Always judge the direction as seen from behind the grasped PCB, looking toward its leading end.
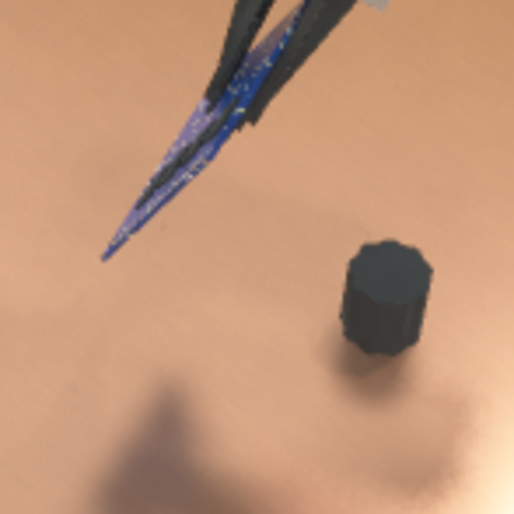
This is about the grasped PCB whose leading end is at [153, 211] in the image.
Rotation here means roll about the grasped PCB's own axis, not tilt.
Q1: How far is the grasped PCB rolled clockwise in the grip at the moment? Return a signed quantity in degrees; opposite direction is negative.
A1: -11
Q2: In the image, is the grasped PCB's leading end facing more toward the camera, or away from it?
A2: toward
